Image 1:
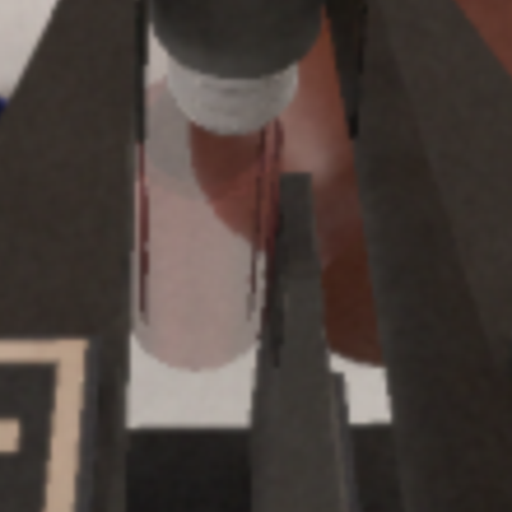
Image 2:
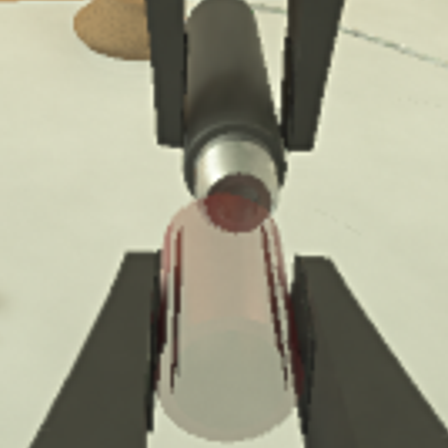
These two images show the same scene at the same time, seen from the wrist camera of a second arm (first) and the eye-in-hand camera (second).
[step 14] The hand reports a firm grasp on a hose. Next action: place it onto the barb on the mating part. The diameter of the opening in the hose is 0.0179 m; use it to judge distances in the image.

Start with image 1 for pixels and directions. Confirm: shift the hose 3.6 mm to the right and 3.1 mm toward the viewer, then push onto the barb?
Yes. It's already straight, so go ahead.
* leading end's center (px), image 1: (203, 130)
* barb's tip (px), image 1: (231, 93)
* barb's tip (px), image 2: (238, 203)
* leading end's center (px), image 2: (222, 246)
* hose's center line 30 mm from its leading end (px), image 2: (227, 345)
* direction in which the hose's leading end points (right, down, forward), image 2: [-0.04, -0.30, 0.95]
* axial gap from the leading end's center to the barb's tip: 11.2 mm
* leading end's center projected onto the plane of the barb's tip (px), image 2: (220, 217)
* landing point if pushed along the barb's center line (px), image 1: (206, 74)
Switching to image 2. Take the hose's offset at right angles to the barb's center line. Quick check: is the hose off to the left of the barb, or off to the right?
It's off to the left.
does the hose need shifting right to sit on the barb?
yes
